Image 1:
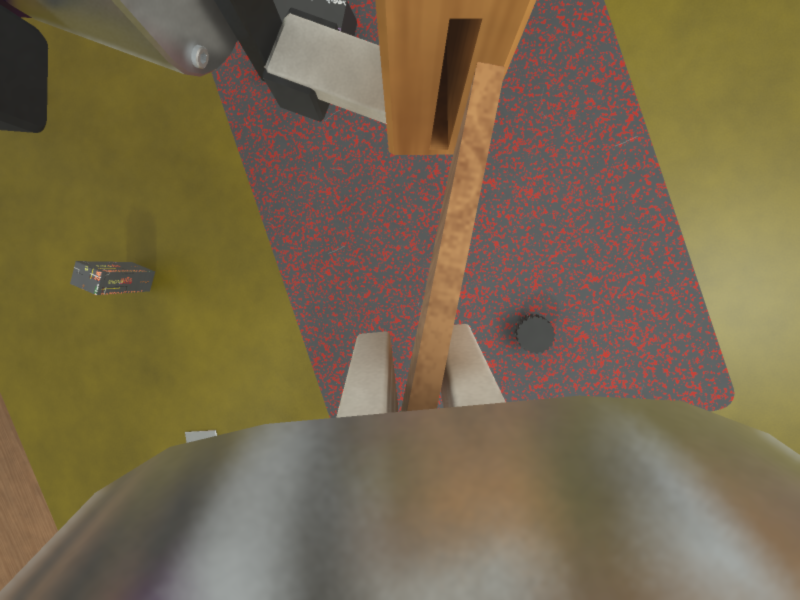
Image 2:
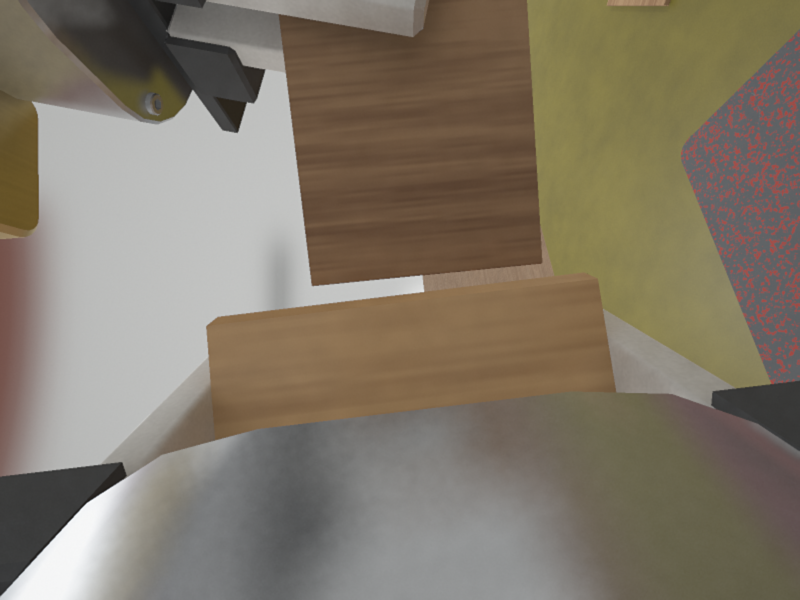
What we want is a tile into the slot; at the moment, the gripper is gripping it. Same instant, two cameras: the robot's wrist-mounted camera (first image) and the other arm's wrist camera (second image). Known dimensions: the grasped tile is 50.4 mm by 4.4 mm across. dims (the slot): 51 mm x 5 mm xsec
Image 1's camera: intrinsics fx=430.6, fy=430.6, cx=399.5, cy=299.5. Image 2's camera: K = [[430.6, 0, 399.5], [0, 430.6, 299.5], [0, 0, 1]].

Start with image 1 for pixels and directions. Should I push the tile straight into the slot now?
Not yet. Swing the tile's rear end 12° right, pivoting on its tip. Shift the tile 4.5 mm left and 2.1 mm closer to the camera. Then slide it straight in.
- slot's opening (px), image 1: [448, 102]
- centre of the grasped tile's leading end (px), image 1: [470, 130]
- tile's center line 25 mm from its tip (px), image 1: [447, 245]
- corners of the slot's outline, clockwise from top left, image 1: [449, 18], [482, 18], [448, 149], [429, 150]
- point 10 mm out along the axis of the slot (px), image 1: [448, 149]
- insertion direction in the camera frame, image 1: [0.00, -1.00, 0.04]
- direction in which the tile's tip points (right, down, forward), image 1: [0.20, -0.98, 0.02]
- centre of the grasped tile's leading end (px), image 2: [426, 274]
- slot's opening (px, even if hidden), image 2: [423, 297]
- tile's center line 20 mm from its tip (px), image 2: [418, 182]
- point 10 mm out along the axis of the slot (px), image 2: [418, 250]
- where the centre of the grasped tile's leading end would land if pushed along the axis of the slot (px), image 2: [429, 298]
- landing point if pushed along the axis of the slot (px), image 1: [469, 106]
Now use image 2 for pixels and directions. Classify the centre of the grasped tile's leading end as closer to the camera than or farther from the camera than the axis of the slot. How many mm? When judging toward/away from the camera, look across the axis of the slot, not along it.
4.8 mm farther
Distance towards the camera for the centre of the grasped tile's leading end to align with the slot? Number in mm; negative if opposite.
4.8
